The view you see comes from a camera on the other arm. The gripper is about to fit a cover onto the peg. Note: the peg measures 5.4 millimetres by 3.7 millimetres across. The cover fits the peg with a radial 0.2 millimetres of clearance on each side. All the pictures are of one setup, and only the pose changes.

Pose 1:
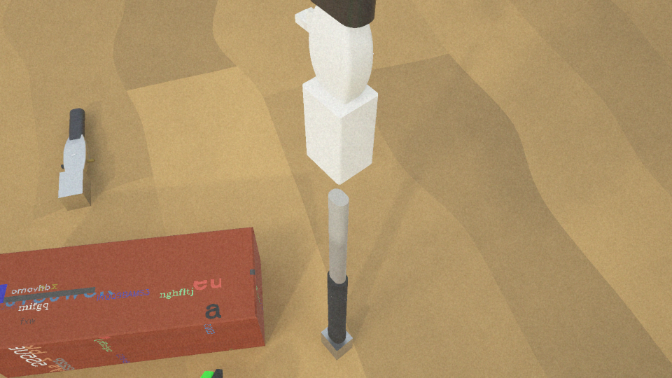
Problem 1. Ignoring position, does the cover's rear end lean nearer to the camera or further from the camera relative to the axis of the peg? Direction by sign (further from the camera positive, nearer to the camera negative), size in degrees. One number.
0
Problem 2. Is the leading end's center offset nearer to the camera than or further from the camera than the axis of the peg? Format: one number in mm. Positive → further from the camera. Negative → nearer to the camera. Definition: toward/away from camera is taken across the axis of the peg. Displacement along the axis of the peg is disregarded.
0.0

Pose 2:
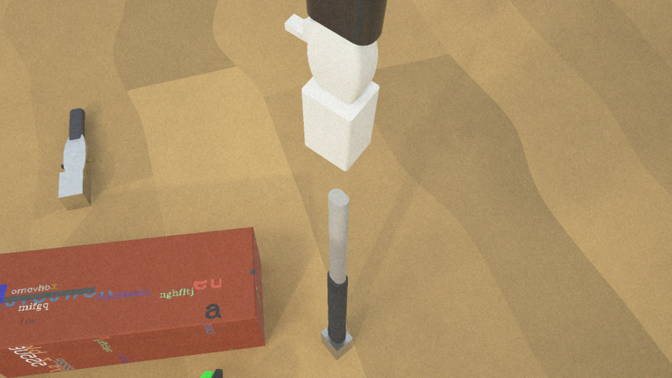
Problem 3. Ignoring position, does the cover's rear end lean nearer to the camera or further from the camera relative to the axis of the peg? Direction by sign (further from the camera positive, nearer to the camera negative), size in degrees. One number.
-12
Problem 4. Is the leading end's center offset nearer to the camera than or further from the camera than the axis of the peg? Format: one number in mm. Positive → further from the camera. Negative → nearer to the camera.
3.0

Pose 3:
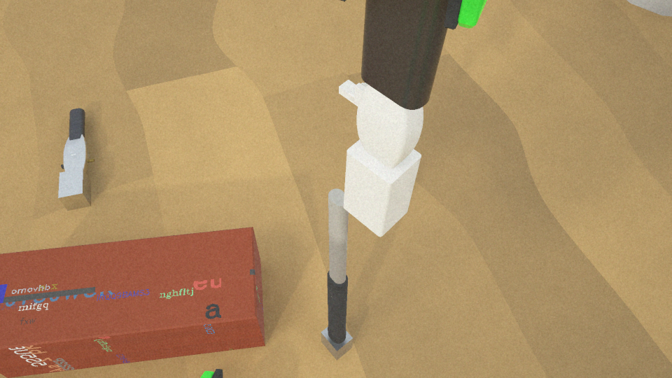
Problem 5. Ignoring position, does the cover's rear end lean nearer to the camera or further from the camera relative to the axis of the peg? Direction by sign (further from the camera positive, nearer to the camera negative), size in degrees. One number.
-2
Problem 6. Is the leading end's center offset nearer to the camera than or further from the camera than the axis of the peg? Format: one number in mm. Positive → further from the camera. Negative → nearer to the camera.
-6.1

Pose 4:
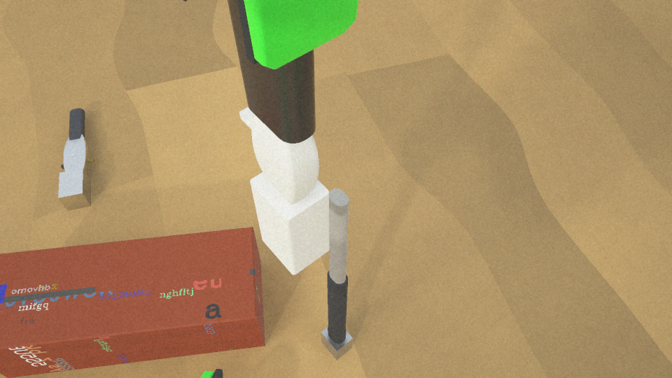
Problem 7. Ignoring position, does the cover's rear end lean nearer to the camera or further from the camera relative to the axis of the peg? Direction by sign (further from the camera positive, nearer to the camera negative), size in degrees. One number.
0
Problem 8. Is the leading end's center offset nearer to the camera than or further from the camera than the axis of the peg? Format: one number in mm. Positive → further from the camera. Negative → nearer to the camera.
-16.4

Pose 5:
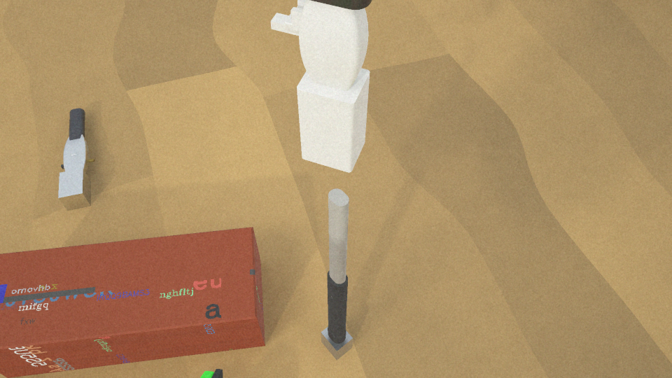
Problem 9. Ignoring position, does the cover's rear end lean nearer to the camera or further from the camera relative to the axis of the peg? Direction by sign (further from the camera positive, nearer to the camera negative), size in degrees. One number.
0
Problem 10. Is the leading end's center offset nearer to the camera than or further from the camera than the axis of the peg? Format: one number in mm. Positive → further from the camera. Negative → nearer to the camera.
1.3

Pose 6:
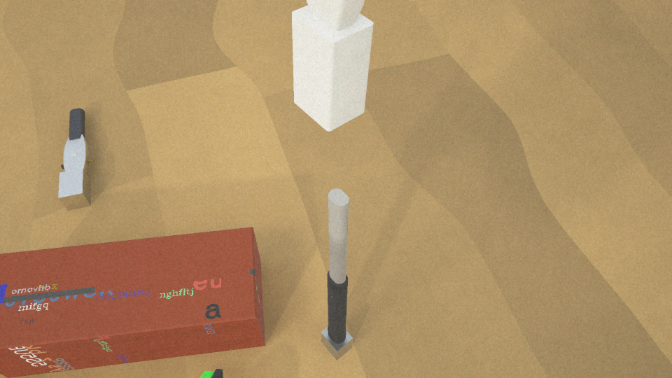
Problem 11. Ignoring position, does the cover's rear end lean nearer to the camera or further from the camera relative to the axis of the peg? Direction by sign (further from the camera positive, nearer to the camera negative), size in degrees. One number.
4
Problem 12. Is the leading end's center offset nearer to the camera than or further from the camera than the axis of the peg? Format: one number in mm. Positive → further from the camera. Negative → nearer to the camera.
2.8

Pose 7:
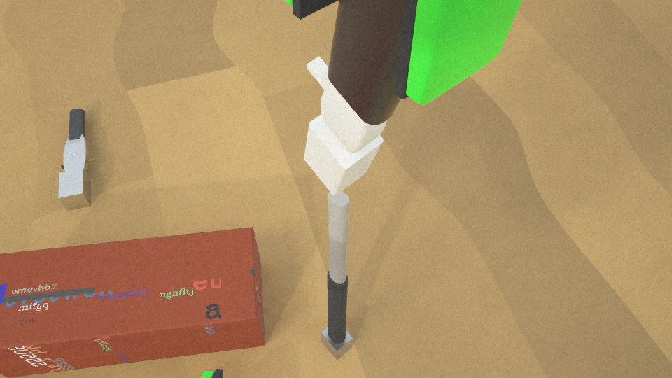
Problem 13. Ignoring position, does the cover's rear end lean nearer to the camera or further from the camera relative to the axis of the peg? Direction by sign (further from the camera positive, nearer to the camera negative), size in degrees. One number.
-21
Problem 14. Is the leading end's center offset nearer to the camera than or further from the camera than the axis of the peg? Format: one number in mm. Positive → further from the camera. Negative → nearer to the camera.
1.2

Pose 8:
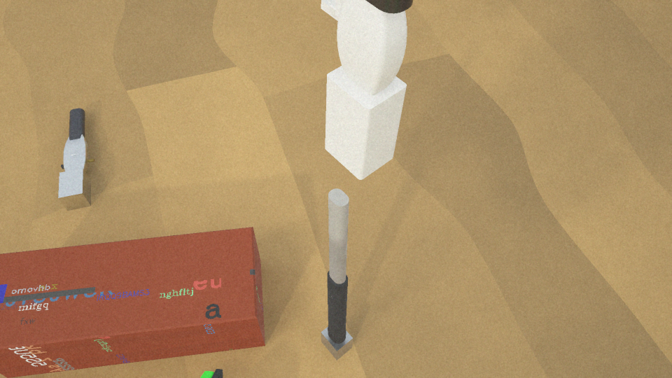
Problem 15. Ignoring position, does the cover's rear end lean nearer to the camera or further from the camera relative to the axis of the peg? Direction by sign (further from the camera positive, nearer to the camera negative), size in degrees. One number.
0
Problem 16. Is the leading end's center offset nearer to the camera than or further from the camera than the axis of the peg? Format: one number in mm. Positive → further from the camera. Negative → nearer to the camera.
-1.7
